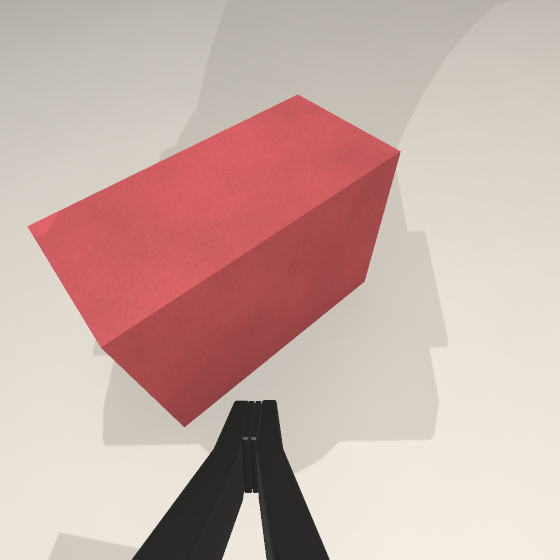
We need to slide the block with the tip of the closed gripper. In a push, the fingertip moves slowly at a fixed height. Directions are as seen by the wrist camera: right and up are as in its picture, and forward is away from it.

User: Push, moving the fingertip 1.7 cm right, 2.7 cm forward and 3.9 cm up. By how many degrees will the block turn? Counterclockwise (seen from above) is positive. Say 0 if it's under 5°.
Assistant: 15
